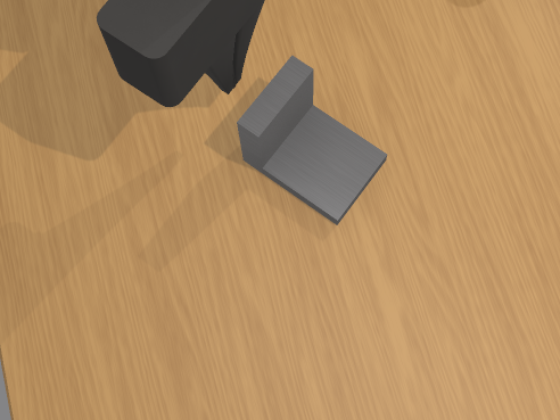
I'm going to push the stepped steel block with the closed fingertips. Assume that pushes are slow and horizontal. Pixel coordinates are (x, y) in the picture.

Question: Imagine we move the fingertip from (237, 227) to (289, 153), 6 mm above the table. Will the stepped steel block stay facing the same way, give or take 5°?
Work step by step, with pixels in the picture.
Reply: In the picture, it goes mostly up.
The center of mass is at (295, 135). Projected to the push's height, it's at (295, 144).
The push's line passes through the center of mass.
Pushing up, through the center of mass, slides it with almost no turn.
Answer: Yes
